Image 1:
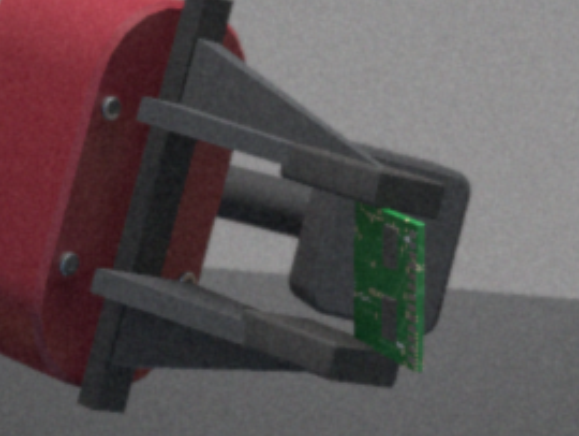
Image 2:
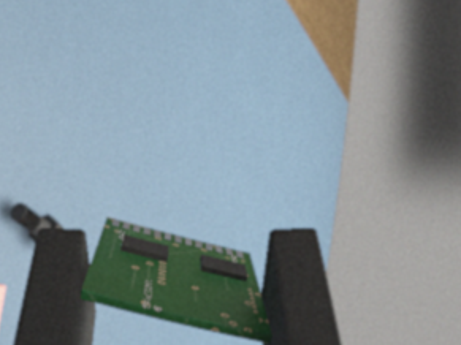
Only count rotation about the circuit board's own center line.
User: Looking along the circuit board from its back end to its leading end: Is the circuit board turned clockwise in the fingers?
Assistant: yes
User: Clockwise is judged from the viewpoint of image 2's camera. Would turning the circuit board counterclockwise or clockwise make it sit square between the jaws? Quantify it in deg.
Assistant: 15 degrees counterclockwise
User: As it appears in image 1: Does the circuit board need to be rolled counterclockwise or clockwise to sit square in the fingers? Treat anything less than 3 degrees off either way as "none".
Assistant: clockwise
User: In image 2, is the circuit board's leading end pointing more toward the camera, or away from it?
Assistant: away
